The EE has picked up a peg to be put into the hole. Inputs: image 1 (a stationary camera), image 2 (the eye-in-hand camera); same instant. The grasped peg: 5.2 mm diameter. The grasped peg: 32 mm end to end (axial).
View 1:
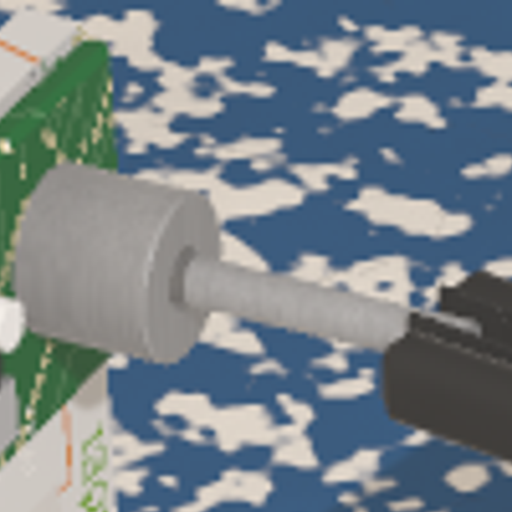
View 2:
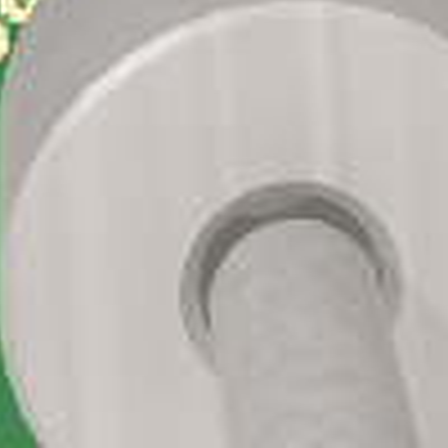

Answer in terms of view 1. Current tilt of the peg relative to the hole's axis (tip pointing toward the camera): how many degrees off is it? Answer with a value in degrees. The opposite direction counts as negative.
0
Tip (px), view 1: (194, 280)
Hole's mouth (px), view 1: (184, 279)
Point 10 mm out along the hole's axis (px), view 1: (269, 299)
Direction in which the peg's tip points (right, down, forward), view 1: [-0.92, -0.28, 0.28]
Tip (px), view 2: (294, 302)
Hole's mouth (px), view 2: (291, 290)
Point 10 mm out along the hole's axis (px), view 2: (320, 425)
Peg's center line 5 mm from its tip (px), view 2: (307, 368)
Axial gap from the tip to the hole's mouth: 1.3 mm
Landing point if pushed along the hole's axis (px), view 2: (290, 287)
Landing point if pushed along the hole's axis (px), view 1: (183, 278)
